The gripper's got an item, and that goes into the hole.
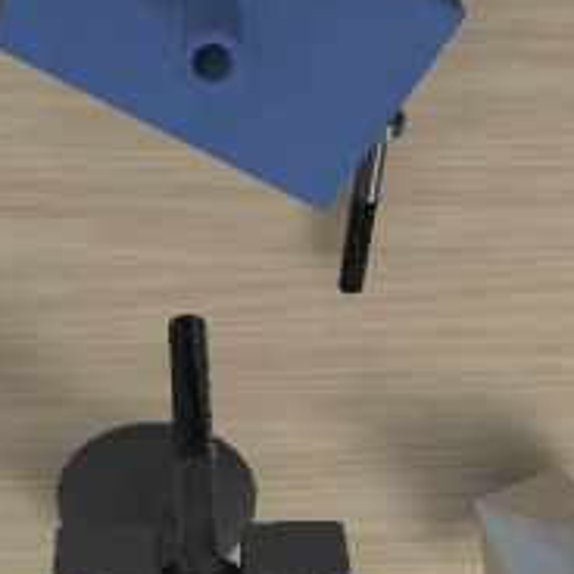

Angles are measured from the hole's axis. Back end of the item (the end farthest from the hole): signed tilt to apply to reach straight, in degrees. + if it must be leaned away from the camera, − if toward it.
-21°
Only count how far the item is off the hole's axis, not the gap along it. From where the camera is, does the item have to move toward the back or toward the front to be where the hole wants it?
front
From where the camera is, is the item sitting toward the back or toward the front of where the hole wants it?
back
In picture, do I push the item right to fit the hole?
Yes
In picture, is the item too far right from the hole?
No
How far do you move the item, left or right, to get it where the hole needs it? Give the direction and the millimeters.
3.9 mm right
